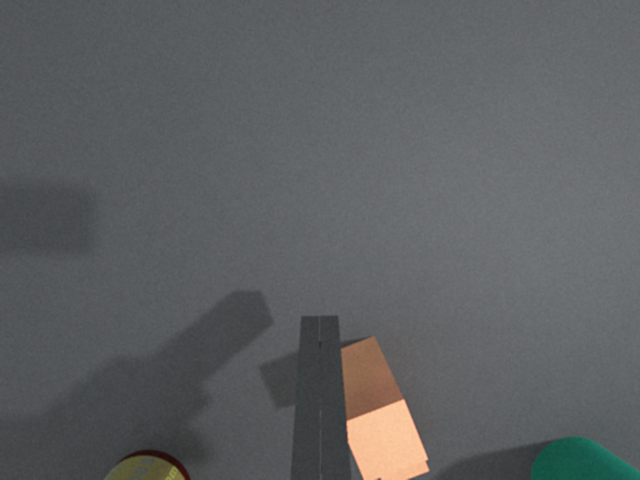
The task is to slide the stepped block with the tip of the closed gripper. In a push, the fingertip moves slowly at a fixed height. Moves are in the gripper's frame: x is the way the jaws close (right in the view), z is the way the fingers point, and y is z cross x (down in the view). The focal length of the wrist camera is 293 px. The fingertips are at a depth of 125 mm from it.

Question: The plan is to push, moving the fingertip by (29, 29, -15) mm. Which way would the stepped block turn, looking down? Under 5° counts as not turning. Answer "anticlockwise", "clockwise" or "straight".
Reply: clockwise
